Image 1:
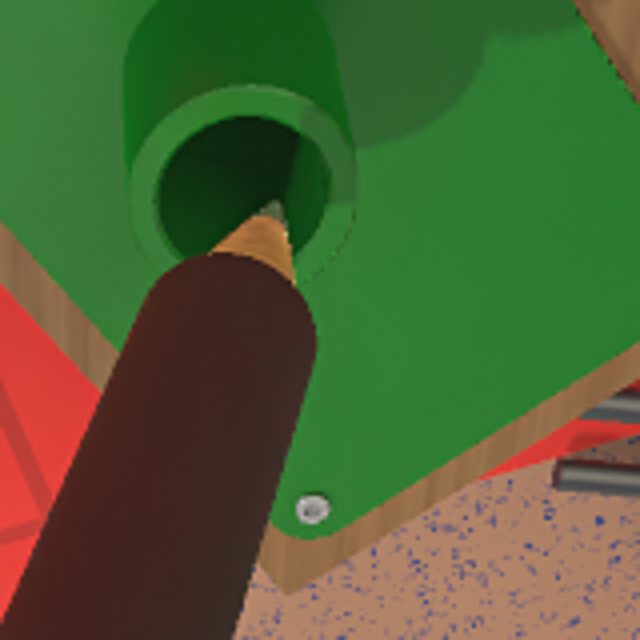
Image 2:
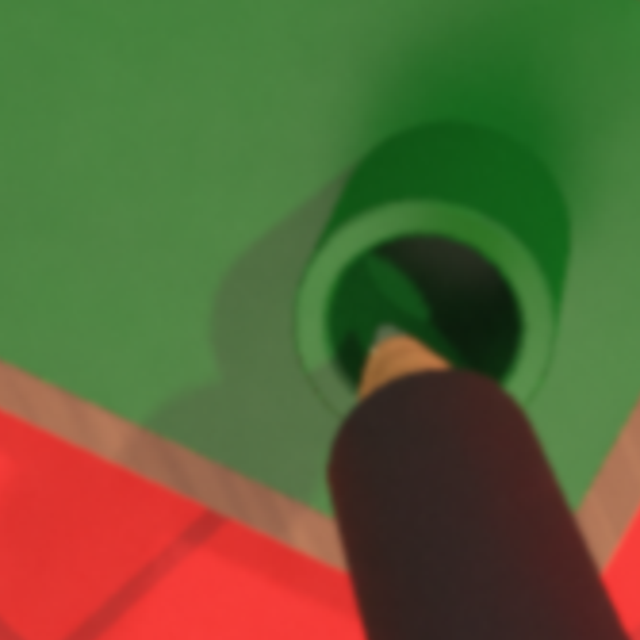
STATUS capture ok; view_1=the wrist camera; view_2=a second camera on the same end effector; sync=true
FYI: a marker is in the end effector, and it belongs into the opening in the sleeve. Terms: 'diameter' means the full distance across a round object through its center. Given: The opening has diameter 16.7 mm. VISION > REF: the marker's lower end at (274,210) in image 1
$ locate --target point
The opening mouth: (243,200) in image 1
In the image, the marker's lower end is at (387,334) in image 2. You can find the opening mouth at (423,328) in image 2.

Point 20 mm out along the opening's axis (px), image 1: (255,308)
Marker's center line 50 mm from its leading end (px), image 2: (475,585)
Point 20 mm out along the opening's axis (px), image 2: (396,416)
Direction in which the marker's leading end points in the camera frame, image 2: [-0.24, -0.27, 0.93]
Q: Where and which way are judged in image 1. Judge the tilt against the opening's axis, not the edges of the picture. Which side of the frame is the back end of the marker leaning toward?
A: Left
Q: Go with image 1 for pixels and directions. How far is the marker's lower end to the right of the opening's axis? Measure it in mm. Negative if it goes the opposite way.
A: 2.9
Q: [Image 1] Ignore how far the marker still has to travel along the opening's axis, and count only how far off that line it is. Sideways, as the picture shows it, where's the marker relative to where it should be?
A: Too far right
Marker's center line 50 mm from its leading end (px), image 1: (185,451)
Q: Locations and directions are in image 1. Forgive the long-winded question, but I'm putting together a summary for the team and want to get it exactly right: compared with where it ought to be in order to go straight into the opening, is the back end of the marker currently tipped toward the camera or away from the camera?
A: Toward
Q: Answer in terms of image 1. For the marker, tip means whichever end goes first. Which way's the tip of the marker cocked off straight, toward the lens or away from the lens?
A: Away
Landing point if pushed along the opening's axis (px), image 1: (273,208)
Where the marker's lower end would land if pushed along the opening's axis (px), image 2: (387,332)
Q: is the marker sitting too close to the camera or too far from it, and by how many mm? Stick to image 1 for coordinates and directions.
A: too far from the camera, 1.4 mm
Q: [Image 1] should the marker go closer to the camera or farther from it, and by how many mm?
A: closer to the camera, 1.4 mm
